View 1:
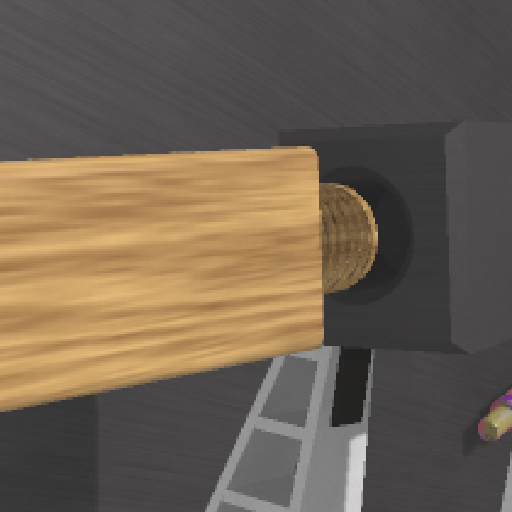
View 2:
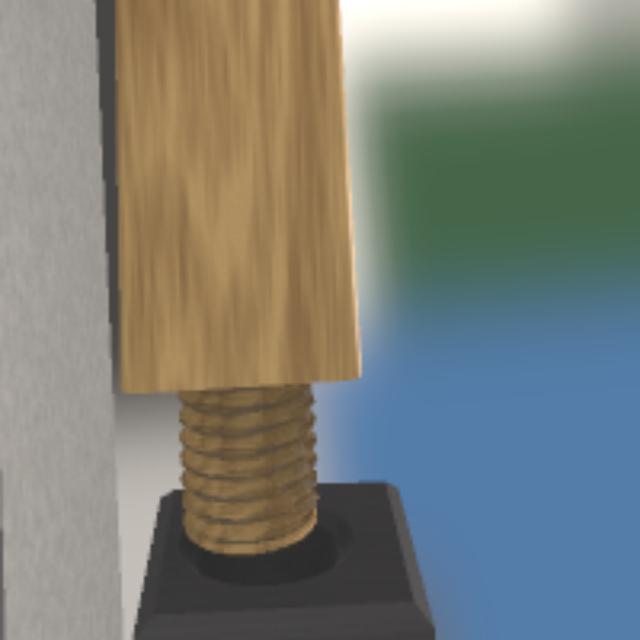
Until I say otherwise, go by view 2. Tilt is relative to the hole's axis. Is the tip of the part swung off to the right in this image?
Yes.

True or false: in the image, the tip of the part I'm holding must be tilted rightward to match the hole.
False

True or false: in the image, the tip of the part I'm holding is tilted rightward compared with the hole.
True

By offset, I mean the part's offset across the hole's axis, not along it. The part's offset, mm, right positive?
-1.8 mm

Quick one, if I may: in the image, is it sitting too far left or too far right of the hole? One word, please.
left
